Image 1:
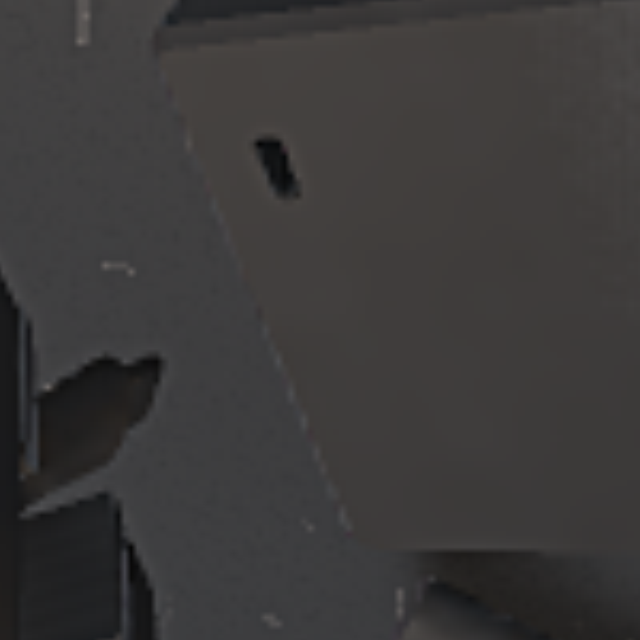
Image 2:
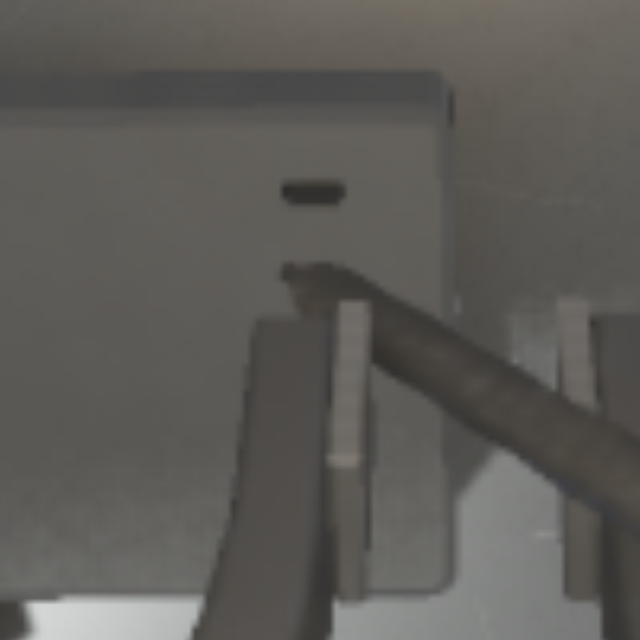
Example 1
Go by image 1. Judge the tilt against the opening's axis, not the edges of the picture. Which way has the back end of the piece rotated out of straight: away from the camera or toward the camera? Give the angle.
Toward the camera, 18°
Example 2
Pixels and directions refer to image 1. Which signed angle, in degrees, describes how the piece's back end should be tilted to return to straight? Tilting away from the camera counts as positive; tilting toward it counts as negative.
+18°
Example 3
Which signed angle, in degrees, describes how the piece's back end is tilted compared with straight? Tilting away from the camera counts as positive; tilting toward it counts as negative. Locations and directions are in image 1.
-18°
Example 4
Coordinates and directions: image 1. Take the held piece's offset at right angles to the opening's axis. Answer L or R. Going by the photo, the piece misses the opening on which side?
L
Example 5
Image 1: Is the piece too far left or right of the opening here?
left
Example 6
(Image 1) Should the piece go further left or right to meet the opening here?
right
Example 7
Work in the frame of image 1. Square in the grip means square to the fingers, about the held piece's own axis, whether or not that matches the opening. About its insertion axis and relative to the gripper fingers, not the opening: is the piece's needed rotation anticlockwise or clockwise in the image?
anticlockwise
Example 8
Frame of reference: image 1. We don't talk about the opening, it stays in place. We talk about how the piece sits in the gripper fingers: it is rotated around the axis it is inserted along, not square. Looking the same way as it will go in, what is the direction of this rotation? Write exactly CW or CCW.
CW
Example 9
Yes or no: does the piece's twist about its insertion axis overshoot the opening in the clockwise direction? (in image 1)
Yes
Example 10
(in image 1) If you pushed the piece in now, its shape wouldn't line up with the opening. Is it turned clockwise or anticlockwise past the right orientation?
It's turned clockwise past it.
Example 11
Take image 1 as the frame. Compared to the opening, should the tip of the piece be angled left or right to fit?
Left.
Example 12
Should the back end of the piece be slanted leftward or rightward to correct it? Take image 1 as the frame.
It should be slanted rightward.
